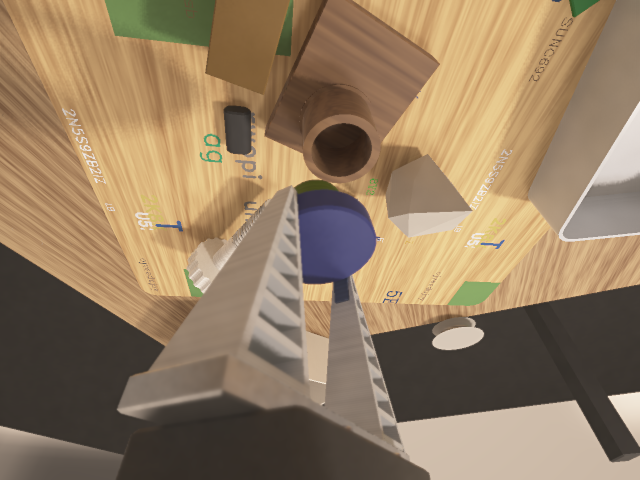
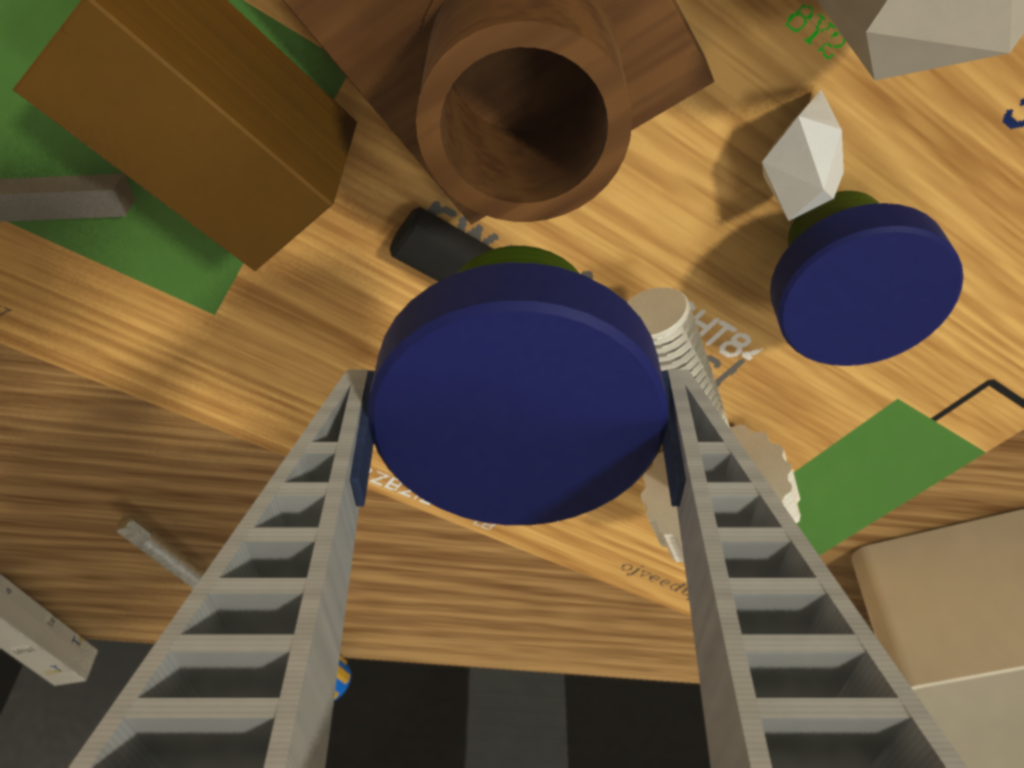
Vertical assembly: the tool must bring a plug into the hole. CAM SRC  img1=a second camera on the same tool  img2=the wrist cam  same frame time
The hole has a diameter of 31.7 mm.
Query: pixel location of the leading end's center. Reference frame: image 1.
(313, 202)

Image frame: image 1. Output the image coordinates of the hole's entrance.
(341, 151)

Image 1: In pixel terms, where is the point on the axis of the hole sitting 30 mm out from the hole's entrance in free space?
(347, 186)

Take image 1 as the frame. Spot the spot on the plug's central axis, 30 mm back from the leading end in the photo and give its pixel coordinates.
(321, 249)

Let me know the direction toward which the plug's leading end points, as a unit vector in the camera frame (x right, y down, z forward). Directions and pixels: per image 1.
[-0.11, -0.68, 0.73]

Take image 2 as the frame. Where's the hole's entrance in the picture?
(524, 130)

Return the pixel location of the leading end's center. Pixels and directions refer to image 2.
(518, 309)

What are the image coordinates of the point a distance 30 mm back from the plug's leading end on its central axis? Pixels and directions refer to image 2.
(517, 424)

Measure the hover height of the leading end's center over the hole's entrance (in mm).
32.5 mm

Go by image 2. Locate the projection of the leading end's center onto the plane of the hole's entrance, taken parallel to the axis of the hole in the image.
(518, 207)

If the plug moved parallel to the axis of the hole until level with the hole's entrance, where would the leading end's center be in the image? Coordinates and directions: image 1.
(312, 163)

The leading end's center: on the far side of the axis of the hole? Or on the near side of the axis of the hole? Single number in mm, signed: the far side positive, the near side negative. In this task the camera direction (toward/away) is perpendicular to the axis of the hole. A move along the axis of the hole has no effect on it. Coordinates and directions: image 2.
+16.9

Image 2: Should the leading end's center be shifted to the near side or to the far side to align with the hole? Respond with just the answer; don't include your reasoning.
near side

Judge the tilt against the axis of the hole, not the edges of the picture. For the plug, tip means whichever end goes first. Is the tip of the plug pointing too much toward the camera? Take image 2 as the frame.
No

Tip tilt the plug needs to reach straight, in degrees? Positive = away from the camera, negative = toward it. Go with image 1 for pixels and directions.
-2°
